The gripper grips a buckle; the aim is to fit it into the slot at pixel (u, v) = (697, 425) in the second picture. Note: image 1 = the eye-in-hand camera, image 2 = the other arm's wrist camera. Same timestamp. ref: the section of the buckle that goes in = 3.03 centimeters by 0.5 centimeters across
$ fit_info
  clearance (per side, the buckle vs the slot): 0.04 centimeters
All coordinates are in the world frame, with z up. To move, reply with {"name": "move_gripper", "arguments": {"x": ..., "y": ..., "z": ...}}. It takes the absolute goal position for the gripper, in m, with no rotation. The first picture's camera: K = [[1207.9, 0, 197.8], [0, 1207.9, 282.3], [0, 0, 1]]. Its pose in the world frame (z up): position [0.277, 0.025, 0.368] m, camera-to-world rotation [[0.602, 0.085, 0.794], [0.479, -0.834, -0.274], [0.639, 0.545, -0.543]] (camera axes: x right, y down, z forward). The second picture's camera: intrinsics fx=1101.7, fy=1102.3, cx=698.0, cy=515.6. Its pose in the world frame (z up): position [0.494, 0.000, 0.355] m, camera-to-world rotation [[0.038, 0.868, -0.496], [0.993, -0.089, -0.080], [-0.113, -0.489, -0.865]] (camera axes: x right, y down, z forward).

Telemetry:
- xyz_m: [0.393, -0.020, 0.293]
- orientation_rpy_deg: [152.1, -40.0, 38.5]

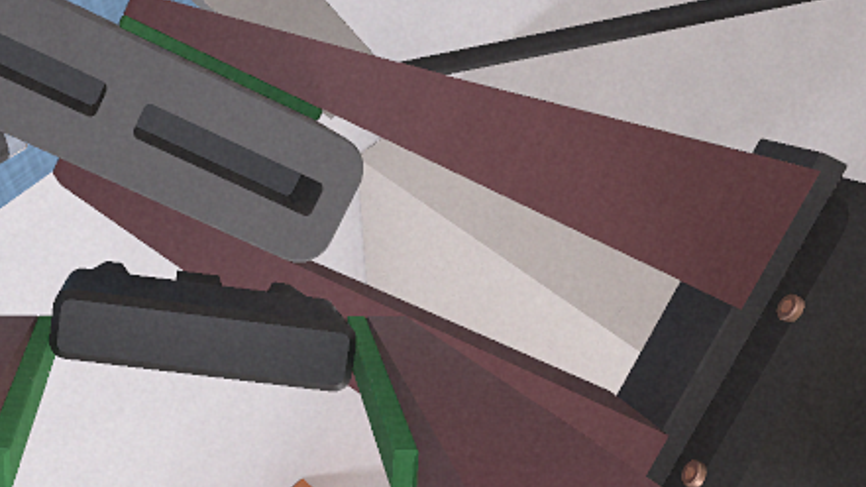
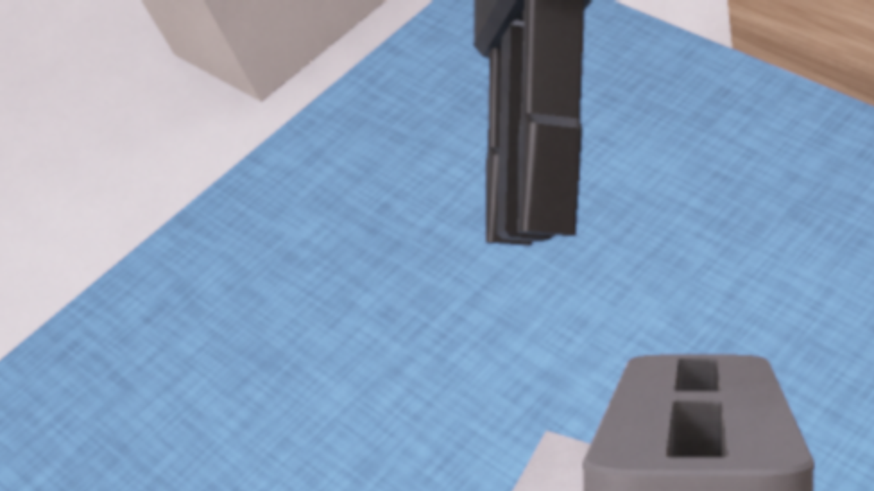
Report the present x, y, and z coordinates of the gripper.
[0.393, -0.020, 0.293]

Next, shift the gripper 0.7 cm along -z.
{"name": "move_gripper", "arguments": {"x": 0.393, "y": -0.020, "z": 0.286}}

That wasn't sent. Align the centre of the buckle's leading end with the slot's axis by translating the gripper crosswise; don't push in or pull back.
{"name": "move_gripper", "arguments": {"x": 0.393, "y": -0.003, "z": 0.291}}
